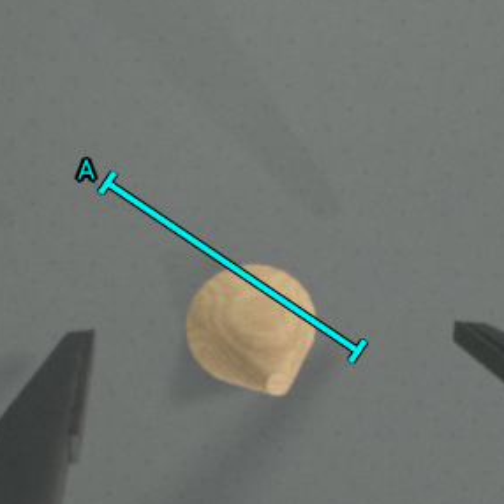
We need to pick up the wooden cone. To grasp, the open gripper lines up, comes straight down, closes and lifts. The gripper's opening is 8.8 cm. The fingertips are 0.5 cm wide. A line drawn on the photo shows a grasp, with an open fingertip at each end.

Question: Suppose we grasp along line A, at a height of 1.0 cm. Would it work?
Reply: No
